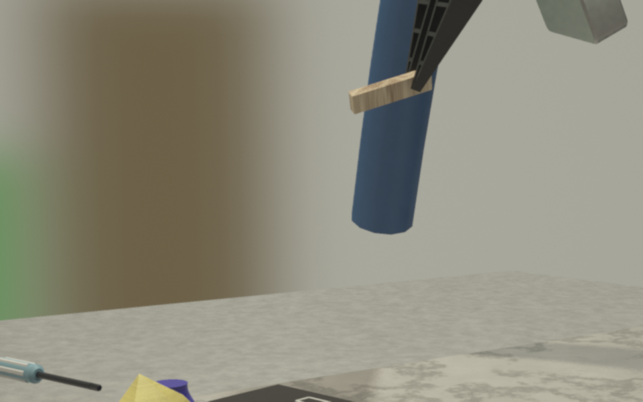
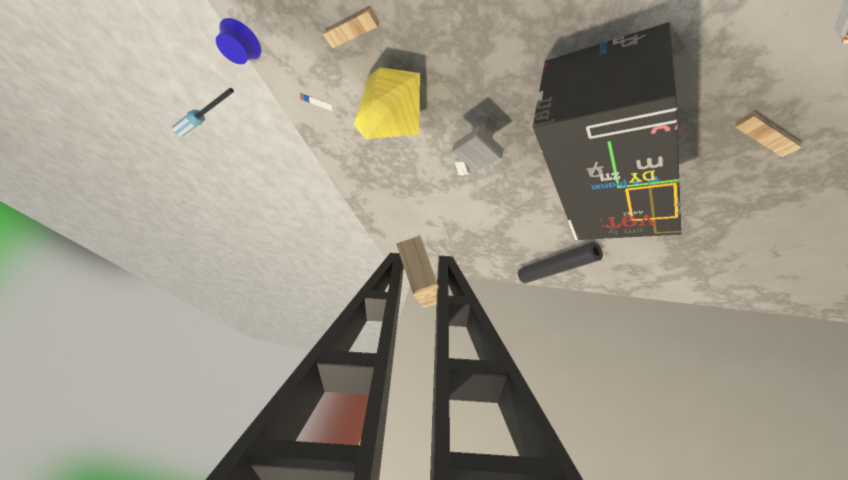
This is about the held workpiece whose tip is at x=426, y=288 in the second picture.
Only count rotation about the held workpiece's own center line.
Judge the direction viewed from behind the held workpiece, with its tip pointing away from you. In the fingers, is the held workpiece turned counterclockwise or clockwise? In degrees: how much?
Counterclockwise, 22°
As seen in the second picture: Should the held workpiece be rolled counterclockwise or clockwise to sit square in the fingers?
Clockwise
